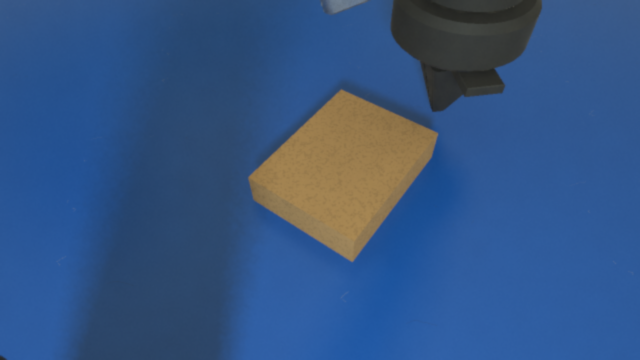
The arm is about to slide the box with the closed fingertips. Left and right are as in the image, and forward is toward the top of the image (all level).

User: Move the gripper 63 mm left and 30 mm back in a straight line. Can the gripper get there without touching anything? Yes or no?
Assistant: No
